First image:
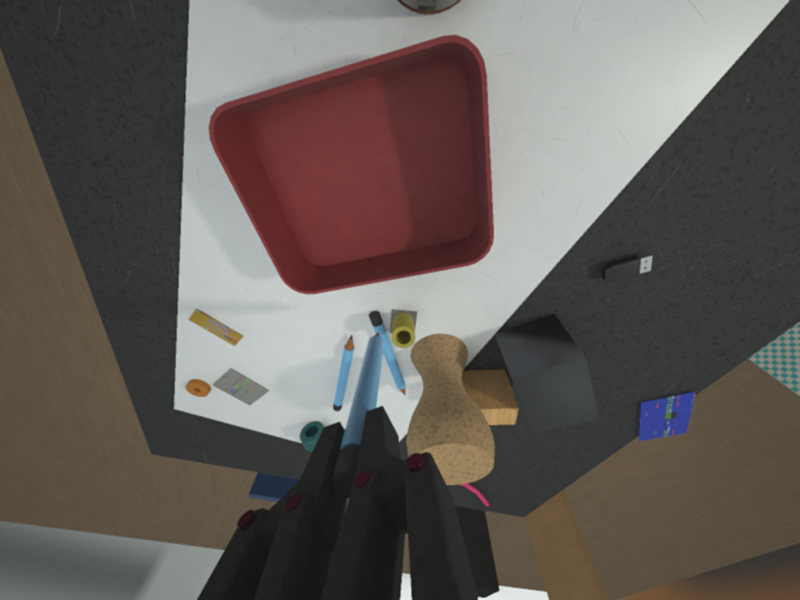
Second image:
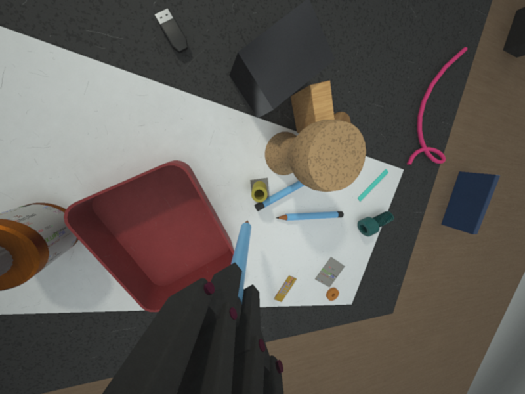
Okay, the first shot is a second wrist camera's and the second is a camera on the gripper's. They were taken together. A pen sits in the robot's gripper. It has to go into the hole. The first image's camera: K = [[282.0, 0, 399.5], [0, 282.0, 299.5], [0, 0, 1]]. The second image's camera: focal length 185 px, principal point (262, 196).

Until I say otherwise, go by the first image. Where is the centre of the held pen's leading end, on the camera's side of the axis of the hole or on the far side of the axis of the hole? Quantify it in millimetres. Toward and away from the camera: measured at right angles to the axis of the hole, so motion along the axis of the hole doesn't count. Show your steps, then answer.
The first image: leading end at (377, 333), hole at (403, 337)
The second image: leading end at (247, 220), hole at (259, 194)
Let g be the gap along the axis, d the offset away from the first image's camera, and s the offset to the right in the first image
s ≈ -20.0 mm
In the first image it looks -3.5 mm out along the axis: 0.4 g + 0.91 d + 0.1 s = -3.5
In the second image it looks -11.1 mm across the axis (right is positive): 0.99 d - 0.17 s = -11.1
Solving: g = 29.6 mm, d = -14.6 mm
So: 14.6 mm to the camera's side
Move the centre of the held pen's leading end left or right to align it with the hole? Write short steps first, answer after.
Leading end at (377, 333), hole at (403, 337)
Gap along the axis ≈ 29.3 mm
Pushed straight in, it lands at (380, 319)
Its miss has a component of 24.2 px left
Scale that way ≈ 1.21 px/mm
Offset = 24.2 / 1.21 = 20.0 mm
So: right
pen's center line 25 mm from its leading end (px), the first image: (374, 348)
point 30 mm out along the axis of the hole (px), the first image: (404, 354)
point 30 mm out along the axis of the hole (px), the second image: (258, 202)
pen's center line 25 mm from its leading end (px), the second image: (245, 231)
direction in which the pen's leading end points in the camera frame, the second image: [0.00, -0.28, 0.96]
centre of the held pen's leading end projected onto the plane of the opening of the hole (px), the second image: (249, 211)
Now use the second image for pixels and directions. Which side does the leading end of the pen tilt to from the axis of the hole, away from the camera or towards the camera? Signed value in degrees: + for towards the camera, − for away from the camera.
0
